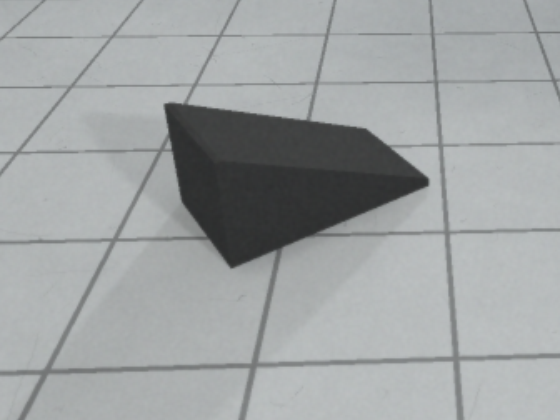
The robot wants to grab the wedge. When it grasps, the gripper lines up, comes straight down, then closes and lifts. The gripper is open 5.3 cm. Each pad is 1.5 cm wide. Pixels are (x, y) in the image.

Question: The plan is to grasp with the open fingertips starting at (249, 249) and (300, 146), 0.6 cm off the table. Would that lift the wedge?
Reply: No
